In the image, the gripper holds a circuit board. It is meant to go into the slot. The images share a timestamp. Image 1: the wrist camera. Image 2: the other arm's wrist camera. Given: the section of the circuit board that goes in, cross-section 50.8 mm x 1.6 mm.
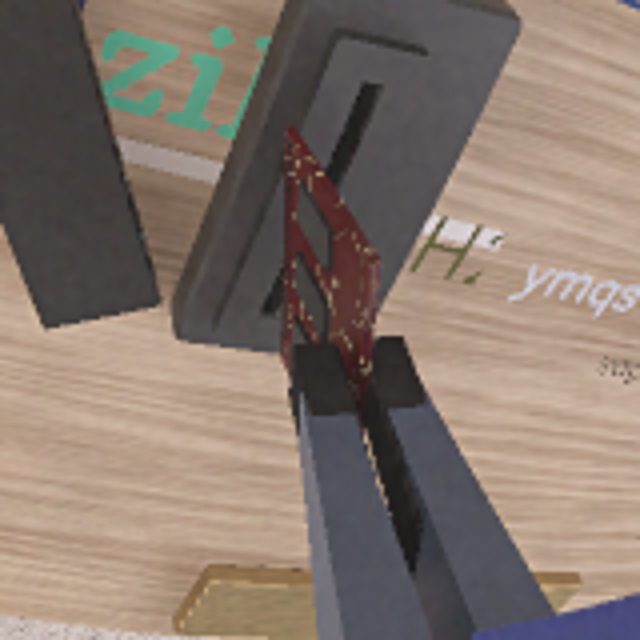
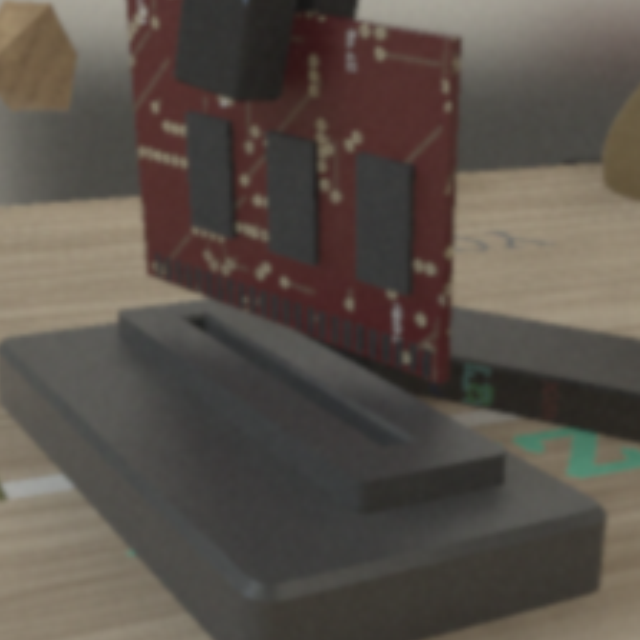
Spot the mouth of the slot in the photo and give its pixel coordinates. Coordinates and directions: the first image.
[317, 210]
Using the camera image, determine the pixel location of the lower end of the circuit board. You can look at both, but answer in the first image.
[287, 250]
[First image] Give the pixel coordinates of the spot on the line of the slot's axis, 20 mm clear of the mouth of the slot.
[343, 284]
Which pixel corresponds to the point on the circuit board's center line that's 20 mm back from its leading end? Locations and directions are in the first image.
[323, 320]
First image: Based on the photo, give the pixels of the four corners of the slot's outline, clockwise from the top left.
[364, 83], [381, 87], [276, 317], [260, 314]
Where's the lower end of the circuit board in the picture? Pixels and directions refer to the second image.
[283, 323]
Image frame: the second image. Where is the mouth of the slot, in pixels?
[282, 370]
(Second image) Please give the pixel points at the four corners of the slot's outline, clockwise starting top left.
[184, 317], [205, 314], [411, 439], [385, 444]
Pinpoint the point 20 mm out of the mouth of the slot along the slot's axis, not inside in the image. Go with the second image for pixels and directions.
[283, 205]
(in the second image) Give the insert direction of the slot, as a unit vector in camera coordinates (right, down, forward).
[-0.01, 0.94, 0.34]
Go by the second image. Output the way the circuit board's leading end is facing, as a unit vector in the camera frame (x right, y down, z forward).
[0.02, 0.89, 0.45]
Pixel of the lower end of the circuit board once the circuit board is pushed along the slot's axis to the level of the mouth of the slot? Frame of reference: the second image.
[283, 349]
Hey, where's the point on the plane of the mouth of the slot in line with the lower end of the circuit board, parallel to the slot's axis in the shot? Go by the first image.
[283, 238]
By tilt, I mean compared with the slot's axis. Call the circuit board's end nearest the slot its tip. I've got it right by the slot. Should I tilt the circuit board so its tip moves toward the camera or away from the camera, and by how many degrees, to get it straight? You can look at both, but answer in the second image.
Tip toward the camera, 7°
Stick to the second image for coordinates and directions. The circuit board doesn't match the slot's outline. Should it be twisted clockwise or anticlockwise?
clockwise
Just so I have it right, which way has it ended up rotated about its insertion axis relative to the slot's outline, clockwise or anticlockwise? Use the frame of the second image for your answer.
Anticlockwise
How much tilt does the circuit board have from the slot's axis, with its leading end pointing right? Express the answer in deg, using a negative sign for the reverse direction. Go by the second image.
2
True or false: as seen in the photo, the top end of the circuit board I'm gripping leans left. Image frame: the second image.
True
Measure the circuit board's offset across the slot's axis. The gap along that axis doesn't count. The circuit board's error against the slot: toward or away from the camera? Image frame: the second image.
Away
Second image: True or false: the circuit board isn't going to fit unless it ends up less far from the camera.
True
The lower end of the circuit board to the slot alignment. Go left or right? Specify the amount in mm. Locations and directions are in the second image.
0.1 mm left
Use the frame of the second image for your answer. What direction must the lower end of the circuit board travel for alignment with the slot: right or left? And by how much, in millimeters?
0.1 mm left
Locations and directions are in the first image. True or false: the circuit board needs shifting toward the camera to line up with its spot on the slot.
True
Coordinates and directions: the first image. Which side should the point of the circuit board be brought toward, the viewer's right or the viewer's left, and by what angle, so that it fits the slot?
The viewer's right, 7°
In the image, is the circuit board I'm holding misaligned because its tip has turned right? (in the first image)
No
